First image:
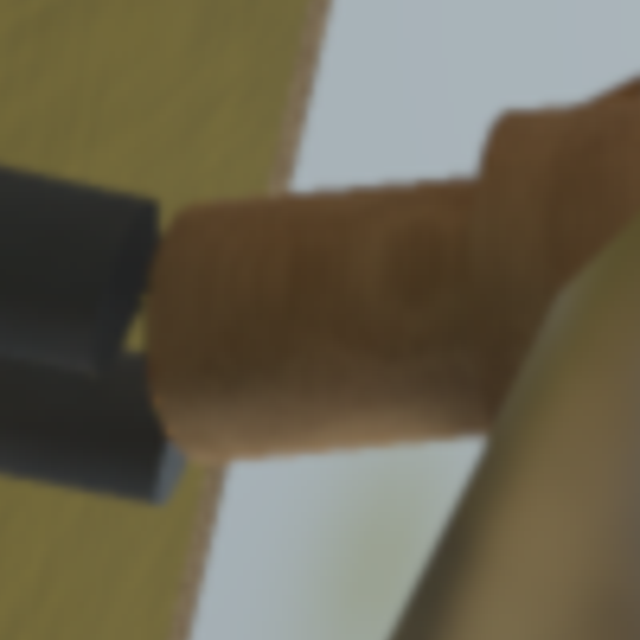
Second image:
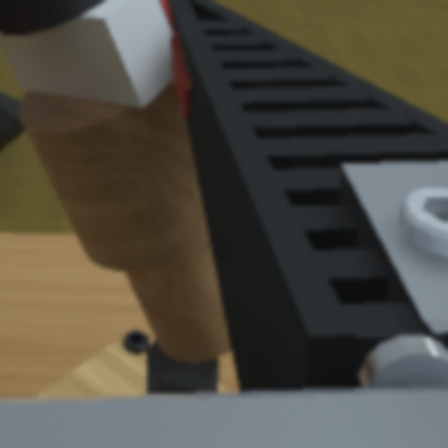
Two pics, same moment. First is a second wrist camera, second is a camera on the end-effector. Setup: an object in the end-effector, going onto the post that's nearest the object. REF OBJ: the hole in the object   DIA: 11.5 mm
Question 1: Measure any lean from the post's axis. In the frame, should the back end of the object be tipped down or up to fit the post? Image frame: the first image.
down
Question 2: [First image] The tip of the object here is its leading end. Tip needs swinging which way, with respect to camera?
Toward the camera.
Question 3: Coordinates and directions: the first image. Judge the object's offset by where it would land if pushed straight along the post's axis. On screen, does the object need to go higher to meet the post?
Yes
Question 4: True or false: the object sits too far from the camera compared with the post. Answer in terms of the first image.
True
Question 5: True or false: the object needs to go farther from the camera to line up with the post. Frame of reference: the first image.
False
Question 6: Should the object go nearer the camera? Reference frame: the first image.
Yes
